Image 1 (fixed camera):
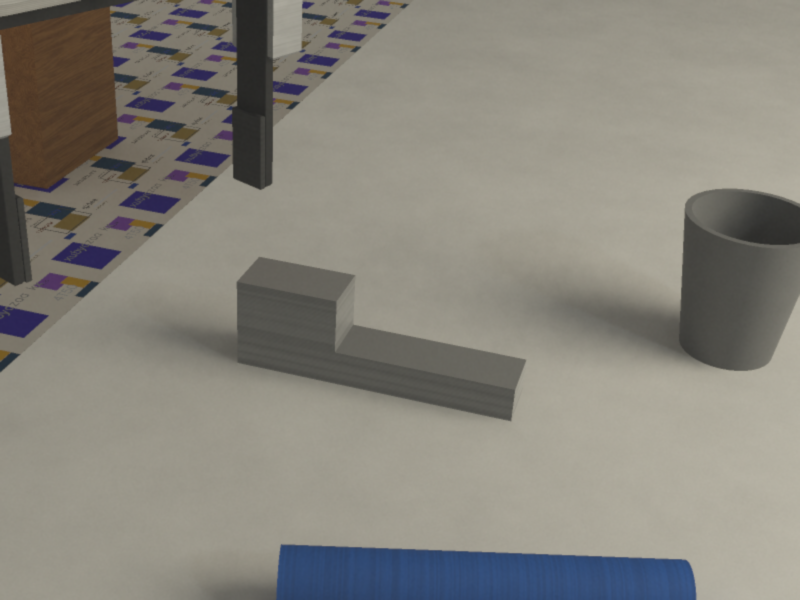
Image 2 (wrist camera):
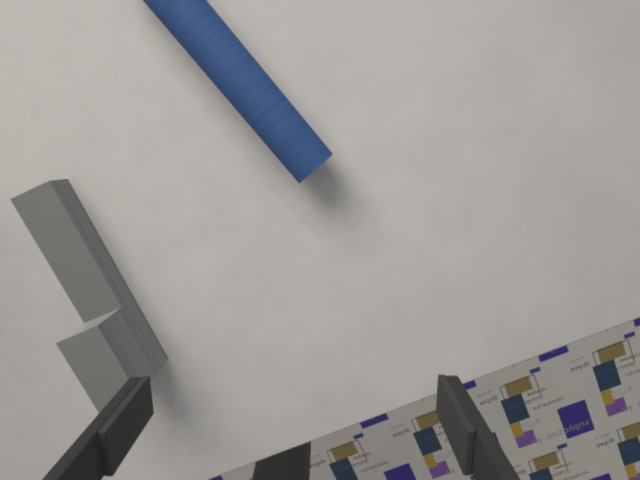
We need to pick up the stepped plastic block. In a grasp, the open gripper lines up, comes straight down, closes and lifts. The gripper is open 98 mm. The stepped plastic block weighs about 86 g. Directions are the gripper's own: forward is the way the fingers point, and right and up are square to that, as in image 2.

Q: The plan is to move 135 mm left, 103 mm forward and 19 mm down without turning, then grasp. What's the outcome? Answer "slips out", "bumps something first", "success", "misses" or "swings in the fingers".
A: success

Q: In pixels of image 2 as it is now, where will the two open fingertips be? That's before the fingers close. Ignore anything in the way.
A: [7, 323] and [166, 322]
